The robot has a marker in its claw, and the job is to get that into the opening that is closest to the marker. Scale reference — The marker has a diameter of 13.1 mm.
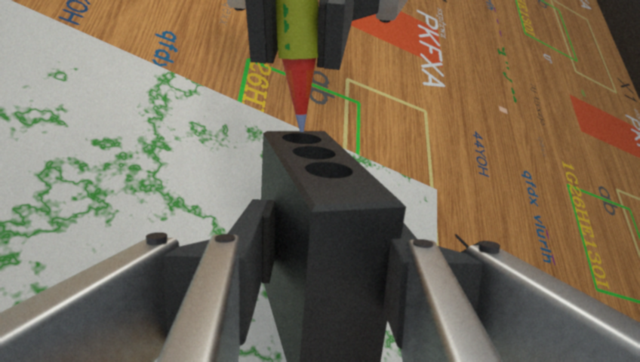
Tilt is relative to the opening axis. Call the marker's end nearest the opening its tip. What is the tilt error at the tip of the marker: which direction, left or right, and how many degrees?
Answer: Right, 6°
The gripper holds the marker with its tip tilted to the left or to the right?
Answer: The tip is tilted to the right.
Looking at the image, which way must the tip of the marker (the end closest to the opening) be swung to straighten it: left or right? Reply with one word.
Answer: left
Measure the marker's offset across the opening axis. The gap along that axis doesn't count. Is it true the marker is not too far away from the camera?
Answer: Yes
